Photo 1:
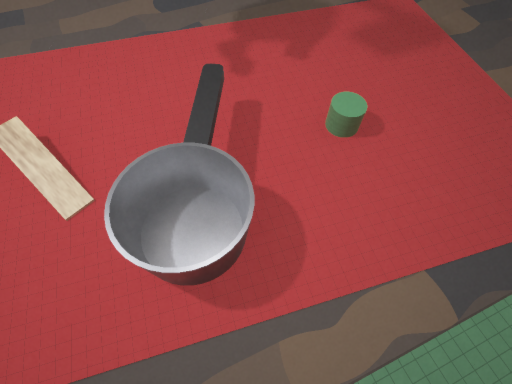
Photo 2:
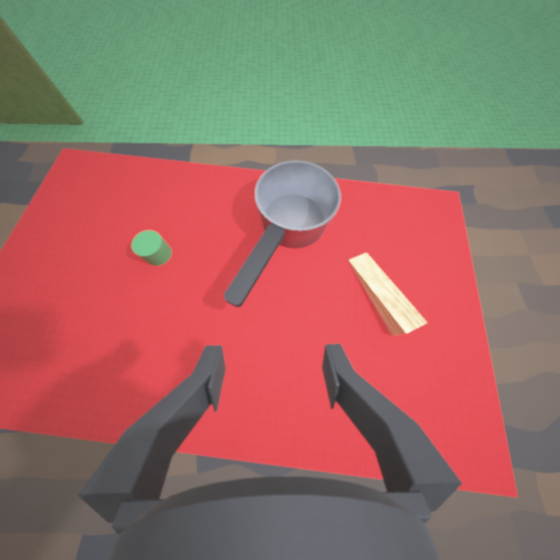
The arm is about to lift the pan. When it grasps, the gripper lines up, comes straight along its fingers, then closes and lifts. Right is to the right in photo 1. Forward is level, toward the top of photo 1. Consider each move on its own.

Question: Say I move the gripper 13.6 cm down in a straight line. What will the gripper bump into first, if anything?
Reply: Nothing

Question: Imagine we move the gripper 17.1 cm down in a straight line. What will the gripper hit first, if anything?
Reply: The table

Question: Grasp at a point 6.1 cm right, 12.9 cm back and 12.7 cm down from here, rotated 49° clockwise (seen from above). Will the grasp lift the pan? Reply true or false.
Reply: true

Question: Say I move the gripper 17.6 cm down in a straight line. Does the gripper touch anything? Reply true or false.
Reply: true

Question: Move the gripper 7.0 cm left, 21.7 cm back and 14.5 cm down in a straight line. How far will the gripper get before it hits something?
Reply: All the way
